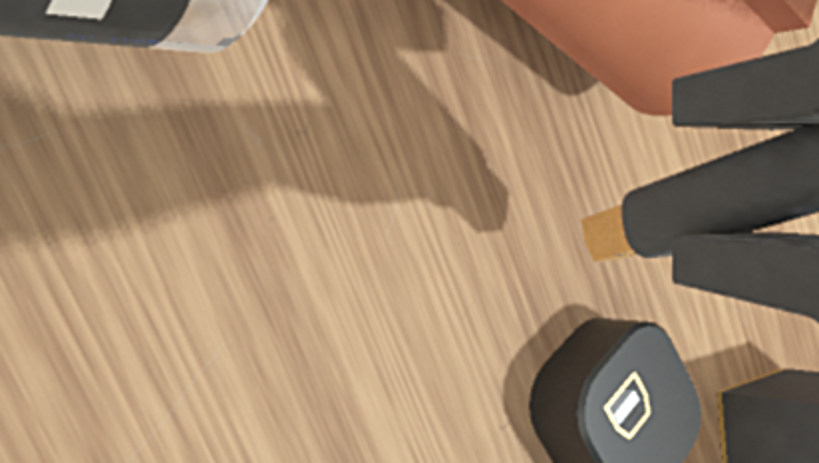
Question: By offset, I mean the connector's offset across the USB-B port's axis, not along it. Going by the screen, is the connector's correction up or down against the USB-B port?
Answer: The correction is down on the screen.
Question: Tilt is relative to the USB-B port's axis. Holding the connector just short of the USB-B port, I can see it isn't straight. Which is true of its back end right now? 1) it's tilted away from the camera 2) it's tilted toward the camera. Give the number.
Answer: 2
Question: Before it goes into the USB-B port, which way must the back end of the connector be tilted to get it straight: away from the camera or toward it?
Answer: The back end must be tilted 6° away from the camera.
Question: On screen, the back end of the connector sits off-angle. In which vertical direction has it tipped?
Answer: Up
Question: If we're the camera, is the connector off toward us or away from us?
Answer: toward us
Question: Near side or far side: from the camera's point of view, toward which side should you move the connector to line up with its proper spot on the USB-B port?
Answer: Far side
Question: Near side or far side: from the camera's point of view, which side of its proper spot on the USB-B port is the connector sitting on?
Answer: Near side
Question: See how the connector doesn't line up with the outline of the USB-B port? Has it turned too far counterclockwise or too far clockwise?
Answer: clockwise
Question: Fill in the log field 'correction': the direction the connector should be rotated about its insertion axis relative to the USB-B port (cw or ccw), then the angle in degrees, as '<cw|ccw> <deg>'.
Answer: ccw 33
